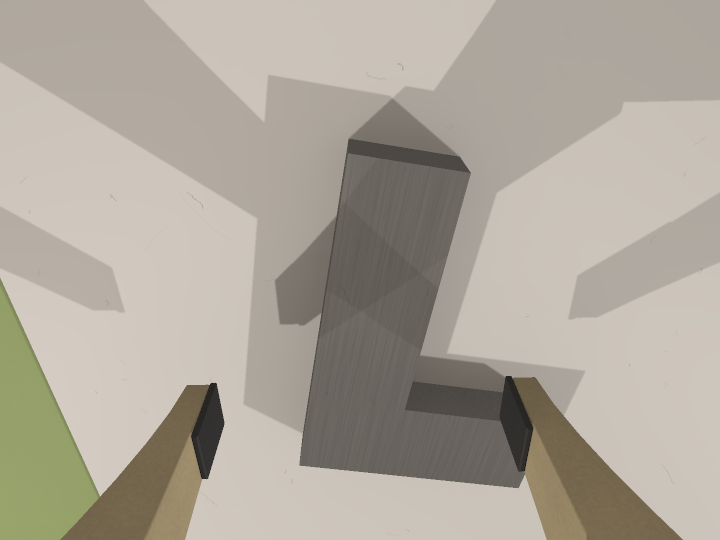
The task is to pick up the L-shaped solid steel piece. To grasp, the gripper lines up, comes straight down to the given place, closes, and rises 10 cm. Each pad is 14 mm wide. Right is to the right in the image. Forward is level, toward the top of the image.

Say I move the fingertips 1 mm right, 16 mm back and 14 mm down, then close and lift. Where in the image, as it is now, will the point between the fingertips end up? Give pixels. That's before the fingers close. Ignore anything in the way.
[364, 407]

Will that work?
No

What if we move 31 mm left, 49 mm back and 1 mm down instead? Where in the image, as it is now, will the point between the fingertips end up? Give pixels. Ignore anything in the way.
[261, 519]

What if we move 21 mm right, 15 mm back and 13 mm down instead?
[430, 406]
